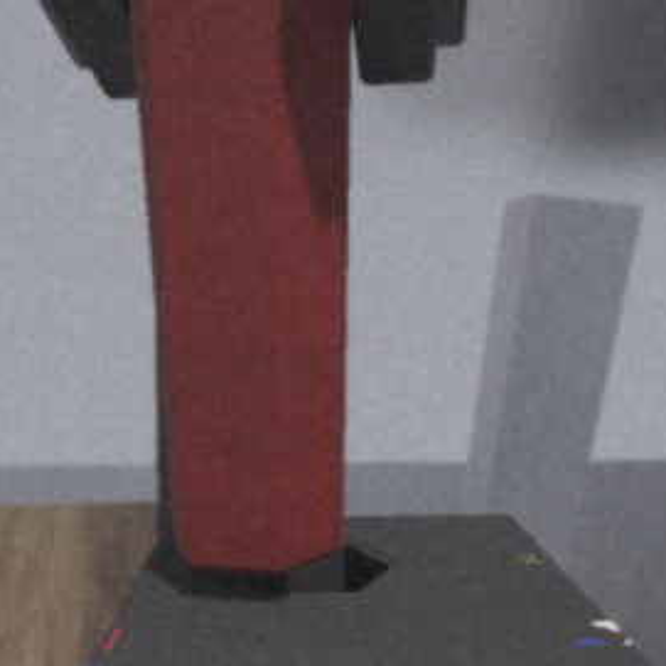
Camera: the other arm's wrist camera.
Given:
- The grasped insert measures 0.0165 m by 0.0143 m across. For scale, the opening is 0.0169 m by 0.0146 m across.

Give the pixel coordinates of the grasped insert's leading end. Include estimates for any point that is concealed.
[257, 549]
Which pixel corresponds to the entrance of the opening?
[307, 560]
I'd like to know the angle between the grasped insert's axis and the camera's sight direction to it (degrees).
69.9°
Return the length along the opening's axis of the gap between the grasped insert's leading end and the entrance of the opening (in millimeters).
2.6 mm
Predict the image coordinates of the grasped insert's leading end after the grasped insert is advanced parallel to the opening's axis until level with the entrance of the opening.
[257, 575]
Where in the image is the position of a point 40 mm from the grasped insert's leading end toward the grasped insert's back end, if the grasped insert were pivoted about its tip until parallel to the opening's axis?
[238, 29]
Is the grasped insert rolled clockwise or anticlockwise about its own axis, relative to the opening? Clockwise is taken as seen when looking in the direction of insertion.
clockwise
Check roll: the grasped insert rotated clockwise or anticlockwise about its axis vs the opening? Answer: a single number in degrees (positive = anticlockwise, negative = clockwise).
-12.1
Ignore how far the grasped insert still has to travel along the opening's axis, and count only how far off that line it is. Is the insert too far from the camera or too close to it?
Too close to the camera, by 3.8 mm.
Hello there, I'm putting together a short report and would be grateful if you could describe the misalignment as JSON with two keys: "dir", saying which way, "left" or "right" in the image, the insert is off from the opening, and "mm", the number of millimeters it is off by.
{"dir": "left", "mm": 4.9}
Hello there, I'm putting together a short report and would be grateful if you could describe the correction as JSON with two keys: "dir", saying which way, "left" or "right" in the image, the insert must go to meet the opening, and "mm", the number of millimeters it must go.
{"dir": "right", "mm": 4.9}
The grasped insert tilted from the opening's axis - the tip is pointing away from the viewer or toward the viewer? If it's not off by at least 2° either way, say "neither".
neither
